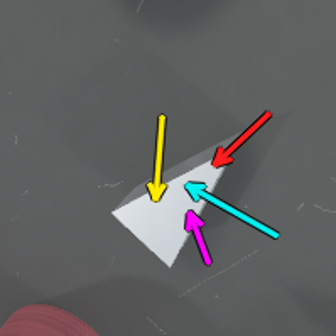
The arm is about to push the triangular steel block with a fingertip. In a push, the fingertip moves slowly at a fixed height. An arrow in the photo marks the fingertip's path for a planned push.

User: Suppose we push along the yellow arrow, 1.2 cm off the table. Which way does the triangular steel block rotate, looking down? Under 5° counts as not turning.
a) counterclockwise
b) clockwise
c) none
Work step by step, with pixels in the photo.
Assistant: The push goes from (162, 117) to (155, 198).
In the photo, it goes mostly down.
The center of mass is at (178, 198).
The push's line passes left of the center of mass.
Pushing down, left of the center of mass, turns it counterclockwise.
Answer: a
